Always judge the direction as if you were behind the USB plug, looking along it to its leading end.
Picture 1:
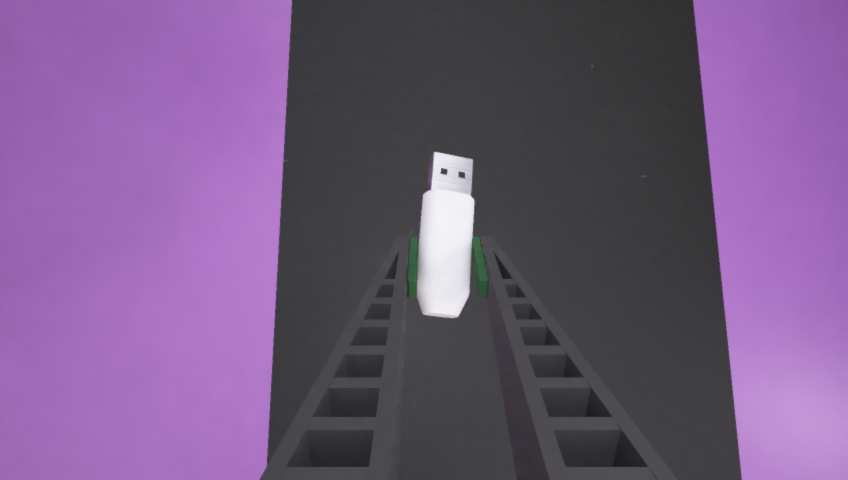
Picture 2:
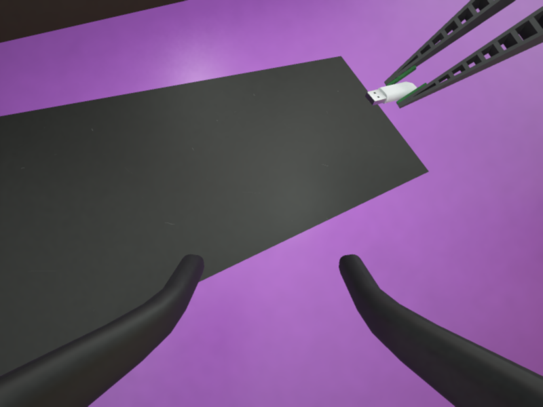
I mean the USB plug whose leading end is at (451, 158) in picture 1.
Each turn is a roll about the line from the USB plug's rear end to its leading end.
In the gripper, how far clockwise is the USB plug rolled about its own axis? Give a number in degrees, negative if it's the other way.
16

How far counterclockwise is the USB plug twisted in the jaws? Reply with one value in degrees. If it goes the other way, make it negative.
-16
